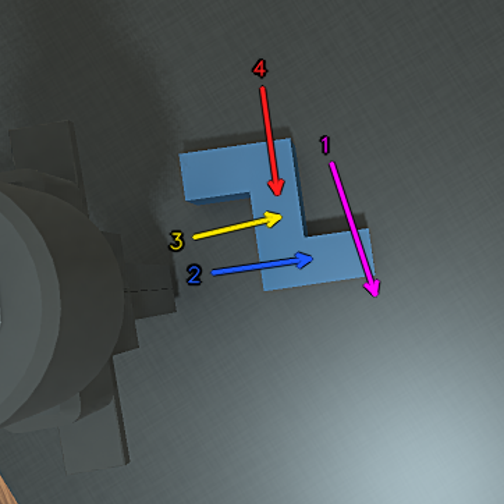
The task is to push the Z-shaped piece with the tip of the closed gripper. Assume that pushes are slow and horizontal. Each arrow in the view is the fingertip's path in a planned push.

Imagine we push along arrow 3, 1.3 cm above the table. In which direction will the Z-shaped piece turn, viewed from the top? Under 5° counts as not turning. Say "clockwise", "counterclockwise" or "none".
none
